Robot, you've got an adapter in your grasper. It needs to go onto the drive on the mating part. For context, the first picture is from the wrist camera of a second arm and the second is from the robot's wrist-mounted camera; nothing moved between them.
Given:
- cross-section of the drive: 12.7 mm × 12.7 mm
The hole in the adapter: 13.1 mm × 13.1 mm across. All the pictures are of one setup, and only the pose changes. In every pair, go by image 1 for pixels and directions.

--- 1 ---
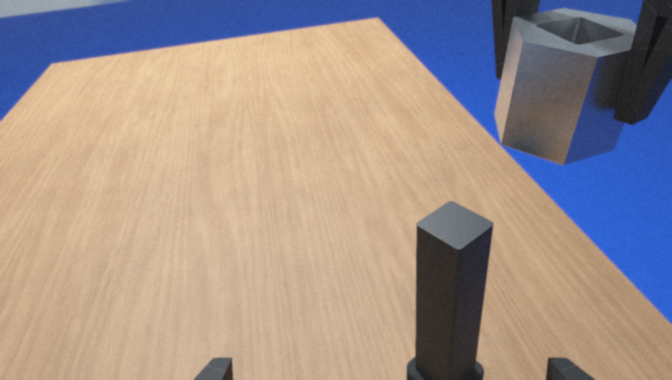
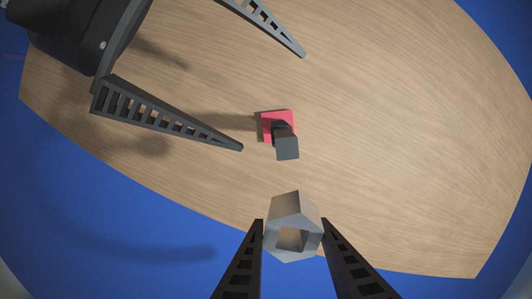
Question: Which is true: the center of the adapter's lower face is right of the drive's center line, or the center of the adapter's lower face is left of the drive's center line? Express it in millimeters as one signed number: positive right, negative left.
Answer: 18.6

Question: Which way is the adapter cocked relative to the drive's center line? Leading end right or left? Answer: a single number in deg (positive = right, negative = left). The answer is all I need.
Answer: -4

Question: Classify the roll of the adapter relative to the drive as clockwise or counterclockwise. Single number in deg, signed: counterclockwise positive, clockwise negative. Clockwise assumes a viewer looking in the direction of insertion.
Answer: -18

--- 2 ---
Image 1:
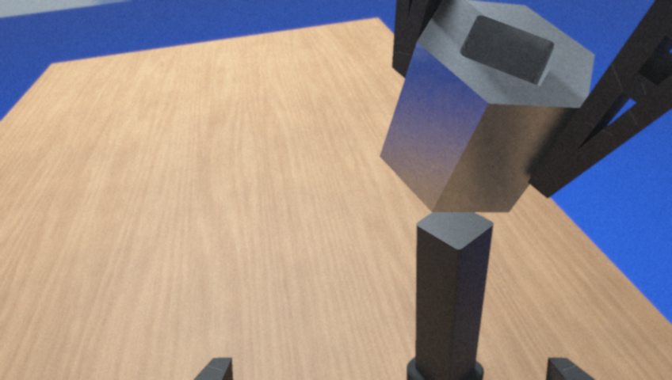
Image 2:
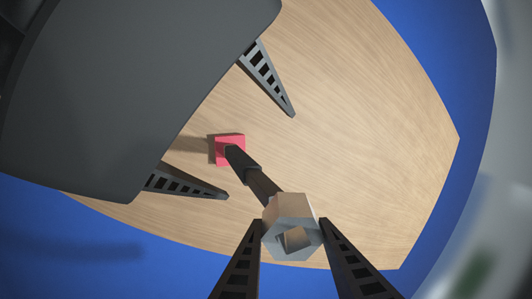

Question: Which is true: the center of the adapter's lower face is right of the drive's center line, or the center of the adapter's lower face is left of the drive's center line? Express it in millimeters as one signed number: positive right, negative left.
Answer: -1.2

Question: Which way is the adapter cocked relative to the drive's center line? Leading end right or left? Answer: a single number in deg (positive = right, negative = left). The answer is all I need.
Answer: -17

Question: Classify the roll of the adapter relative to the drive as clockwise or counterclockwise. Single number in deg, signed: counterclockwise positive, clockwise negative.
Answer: 27

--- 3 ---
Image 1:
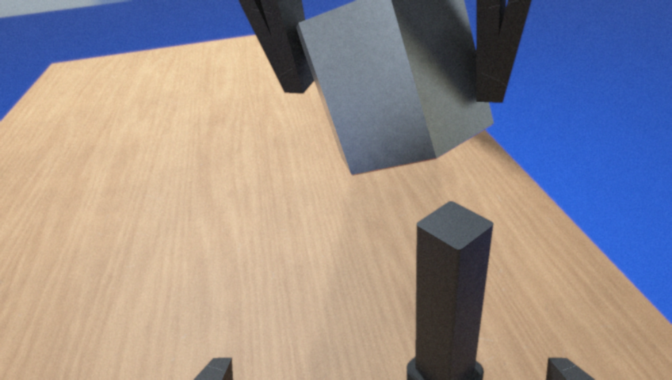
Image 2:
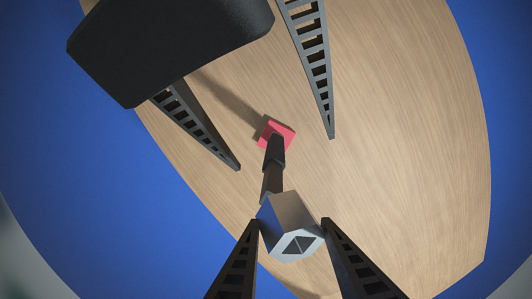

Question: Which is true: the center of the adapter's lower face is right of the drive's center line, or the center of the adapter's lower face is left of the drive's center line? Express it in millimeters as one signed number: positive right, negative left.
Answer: -9.0

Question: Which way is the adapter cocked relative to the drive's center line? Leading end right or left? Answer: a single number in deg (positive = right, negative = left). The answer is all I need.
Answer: 17

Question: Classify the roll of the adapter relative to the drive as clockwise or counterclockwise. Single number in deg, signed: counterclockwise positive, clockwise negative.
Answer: 1

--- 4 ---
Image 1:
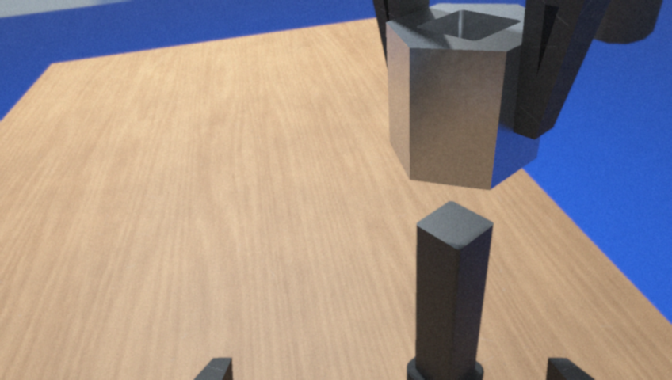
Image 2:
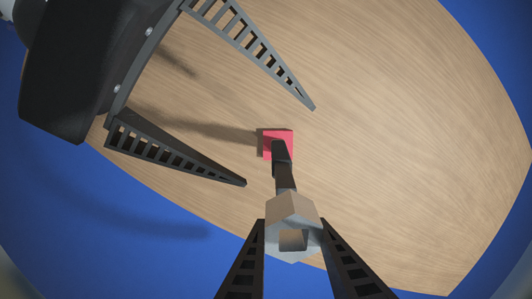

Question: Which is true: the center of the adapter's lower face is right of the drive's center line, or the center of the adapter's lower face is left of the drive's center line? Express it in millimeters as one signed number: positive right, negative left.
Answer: 0.0

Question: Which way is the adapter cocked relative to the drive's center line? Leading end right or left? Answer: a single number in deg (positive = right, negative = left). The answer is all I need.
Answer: 0

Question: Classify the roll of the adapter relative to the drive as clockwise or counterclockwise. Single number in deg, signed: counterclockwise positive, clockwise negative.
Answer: 0
